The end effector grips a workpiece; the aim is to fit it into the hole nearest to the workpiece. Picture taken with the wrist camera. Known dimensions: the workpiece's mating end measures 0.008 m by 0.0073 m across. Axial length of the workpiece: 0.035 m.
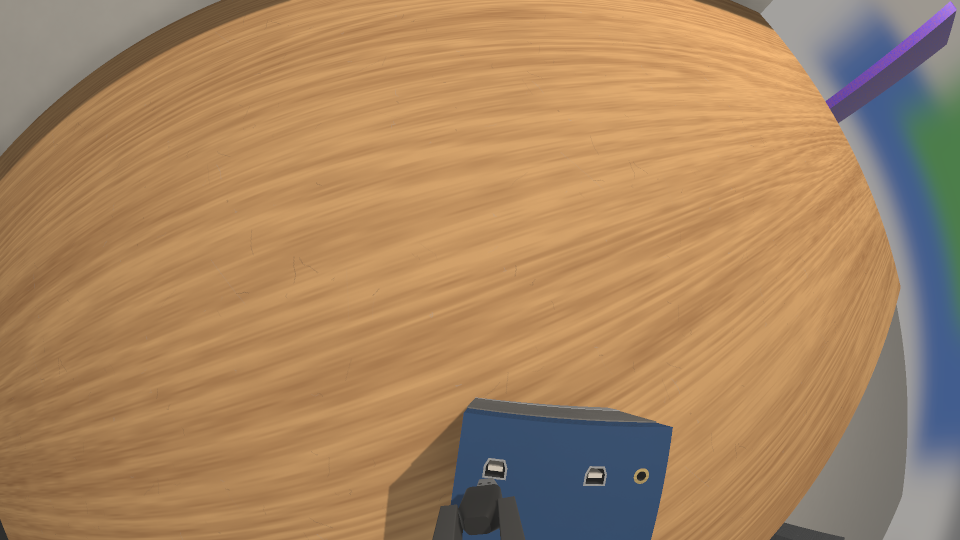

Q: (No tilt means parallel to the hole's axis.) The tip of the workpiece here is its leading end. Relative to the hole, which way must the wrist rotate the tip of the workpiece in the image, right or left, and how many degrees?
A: Left, 3.0 degrees

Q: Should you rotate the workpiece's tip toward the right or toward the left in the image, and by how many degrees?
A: Toward the left, 3.0°

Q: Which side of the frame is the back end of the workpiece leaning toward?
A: Left

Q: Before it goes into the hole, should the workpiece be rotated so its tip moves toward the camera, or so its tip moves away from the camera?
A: It should be rotated so its tip moves away from the camera.

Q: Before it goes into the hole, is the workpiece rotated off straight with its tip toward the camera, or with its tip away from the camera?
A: It's rotated with its tip toward the camera.

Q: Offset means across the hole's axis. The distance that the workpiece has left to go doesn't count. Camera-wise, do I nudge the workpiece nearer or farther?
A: nearer

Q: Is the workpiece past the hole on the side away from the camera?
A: Yes

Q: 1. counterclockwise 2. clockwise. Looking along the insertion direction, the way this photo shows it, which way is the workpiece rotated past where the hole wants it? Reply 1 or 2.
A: 1

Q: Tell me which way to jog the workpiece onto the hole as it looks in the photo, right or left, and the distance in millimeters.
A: Right, 2.6 millimeters

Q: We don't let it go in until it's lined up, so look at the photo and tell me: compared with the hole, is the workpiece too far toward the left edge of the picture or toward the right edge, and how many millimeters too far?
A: Toward the left edge, 2.6 mm
